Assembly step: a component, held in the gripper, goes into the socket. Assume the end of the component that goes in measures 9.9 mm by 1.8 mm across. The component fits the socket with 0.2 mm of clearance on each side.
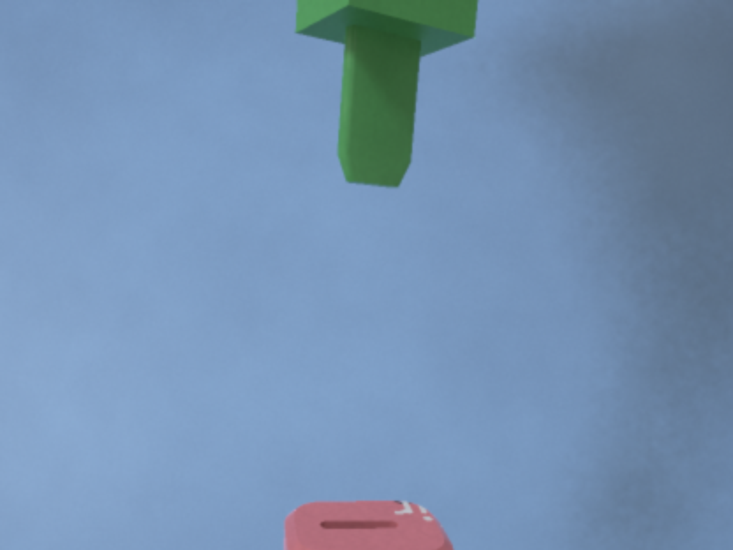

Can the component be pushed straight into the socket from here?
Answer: Not yet. Tilt the component's tail end 8.7° nearer to the camera, pivoting on its leading end. Turn it 27.6° clockwise, as seen from its tail end. Move the component 2 mm nearer to the camera. Then push it straight in.
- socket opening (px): [359, 524]
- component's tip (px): [372, 184]
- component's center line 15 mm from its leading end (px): [383, 40]
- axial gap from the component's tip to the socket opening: 42 mm
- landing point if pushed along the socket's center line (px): [356, 518]
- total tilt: 8.9°
